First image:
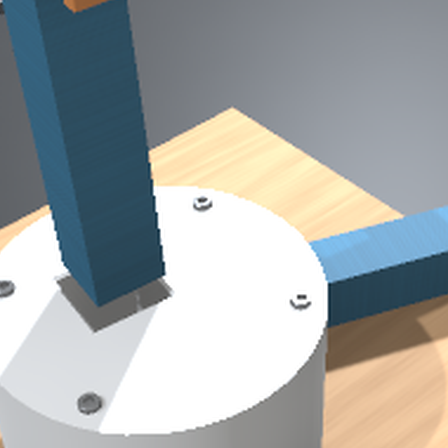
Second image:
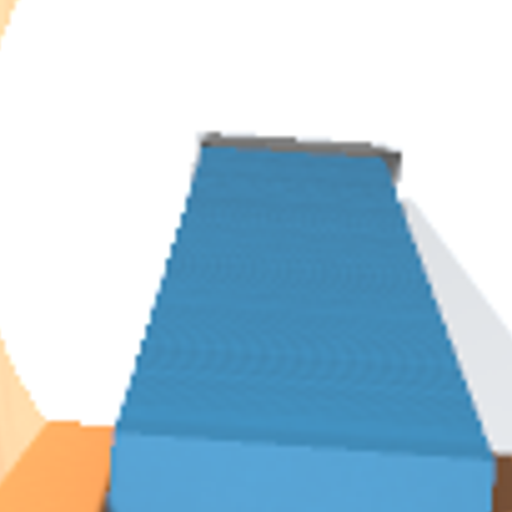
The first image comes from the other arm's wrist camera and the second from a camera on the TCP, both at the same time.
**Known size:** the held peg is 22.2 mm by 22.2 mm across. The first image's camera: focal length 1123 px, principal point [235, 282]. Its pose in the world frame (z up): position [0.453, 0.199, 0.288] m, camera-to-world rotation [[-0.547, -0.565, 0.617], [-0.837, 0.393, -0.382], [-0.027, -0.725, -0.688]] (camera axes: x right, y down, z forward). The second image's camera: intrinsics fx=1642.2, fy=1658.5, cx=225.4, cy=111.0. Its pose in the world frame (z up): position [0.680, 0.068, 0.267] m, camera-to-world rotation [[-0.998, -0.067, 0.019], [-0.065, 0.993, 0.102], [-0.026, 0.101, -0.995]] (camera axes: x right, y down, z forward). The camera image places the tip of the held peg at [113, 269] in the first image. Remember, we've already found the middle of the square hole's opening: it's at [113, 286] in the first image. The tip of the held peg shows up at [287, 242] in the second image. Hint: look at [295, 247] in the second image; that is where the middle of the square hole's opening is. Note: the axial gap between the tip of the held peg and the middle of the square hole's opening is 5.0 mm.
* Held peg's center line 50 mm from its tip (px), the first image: [87, 129]
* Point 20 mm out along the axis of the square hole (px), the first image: [105, 234]
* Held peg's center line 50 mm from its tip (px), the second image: [287, 358]
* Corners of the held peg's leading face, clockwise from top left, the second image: [202, 146], [384, 158], [370, 337], [191, 324]
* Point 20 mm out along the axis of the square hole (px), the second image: [298, 279]
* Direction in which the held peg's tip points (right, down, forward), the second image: [0.04, -0.13, 0.99]
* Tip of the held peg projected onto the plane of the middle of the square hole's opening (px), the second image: [286, 235]
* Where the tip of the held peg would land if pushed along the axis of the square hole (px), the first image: [115, 282]
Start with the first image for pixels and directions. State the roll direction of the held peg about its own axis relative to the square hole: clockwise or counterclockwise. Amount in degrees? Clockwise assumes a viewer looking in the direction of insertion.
0°
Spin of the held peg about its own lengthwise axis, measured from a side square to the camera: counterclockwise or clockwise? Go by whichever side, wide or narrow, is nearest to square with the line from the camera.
Counterclockwise
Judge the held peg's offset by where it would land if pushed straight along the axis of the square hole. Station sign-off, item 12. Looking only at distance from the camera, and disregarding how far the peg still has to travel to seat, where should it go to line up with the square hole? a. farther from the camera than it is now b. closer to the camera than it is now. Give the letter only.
b
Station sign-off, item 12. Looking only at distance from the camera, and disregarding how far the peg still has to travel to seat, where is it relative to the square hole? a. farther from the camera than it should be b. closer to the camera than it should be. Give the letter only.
a
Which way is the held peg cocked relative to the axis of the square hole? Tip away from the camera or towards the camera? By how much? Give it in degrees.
0°
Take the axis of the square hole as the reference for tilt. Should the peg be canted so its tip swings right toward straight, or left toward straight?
Left
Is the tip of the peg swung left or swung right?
It's swung right.
